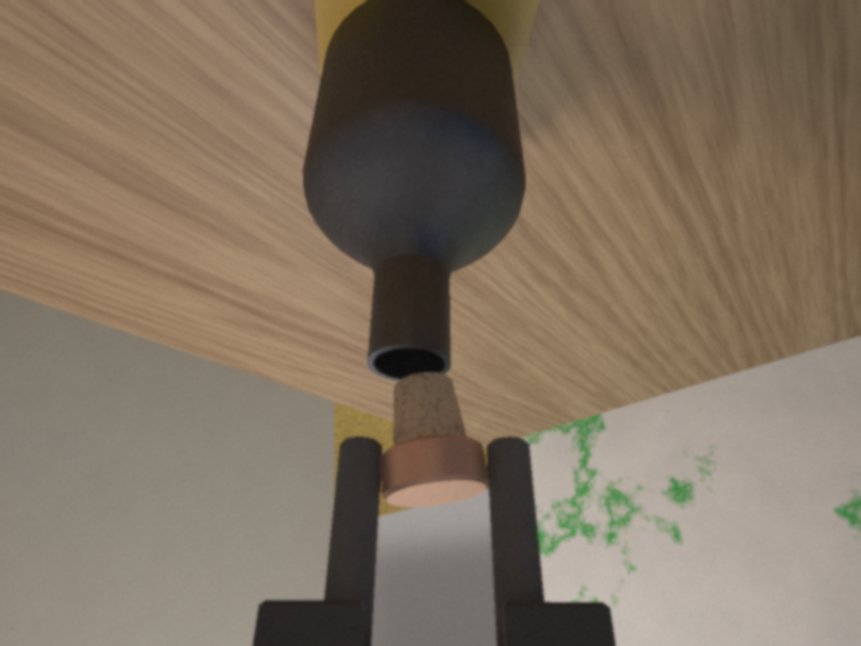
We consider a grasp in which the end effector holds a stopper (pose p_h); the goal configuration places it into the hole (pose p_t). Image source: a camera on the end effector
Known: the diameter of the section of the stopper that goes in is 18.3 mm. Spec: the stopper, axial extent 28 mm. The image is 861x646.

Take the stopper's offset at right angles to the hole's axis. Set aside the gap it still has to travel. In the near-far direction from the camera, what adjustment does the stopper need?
Move it nearer the camera.
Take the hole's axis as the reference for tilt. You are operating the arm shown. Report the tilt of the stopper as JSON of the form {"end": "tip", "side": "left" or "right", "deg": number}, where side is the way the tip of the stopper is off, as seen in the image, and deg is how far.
{"end": "tip", "side": "left", "deg": 7}
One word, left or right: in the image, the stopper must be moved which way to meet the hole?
left
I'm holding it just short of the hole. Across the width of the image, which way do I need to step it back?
To the left.
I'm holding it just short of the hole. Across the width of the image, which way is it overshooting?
To the right.
